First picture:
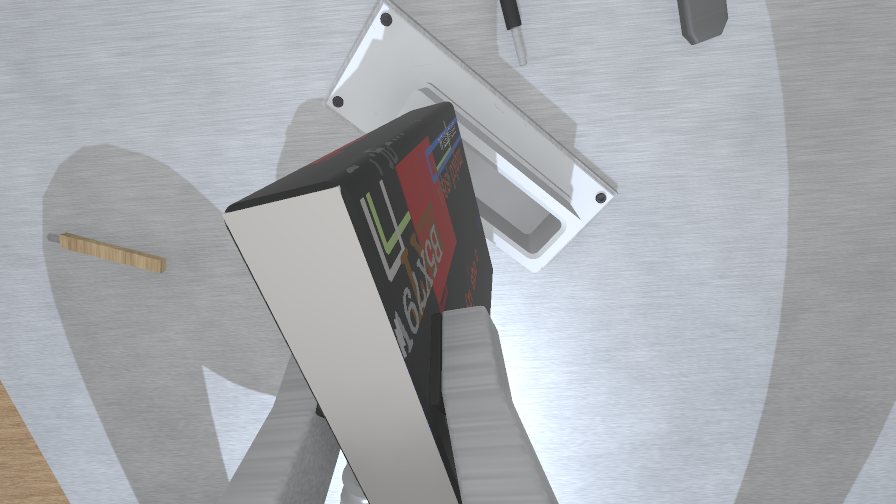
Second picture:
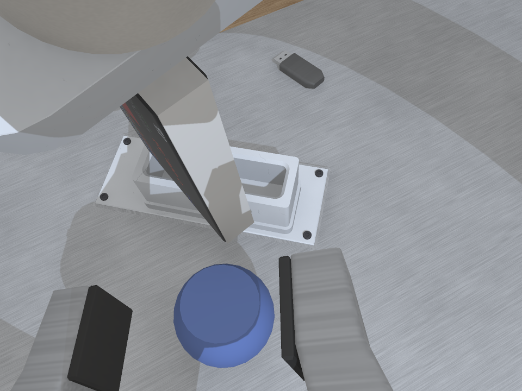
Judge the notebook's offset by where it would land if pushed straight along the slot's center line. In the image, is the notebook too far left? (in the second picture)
Yes
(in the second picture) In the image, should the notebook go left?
No
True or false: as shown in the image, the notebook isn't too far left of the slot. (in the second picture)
False
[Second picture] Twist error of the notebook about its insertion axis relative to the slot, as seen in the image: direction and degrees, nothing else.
clockwise 38°
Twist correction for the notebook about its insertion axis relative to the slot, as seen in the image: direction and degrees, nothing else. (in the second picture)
counterclockwise 38°
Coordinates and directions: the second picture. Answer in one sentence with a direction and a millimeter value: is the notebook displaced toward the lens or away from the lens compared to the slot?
It is displaced 5.8 mm toward the lens.
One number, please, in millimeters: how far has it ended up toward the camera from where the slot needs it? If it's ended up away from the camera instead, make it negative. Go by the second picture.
+5.8 mm
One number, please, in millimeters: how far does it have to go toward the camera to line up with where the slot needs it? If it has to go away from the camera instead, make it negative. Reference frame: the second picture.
-5.8 mm
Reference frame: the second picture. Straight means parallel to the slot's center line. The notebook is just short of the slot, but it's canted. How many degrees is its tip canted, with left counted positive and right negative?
-3°
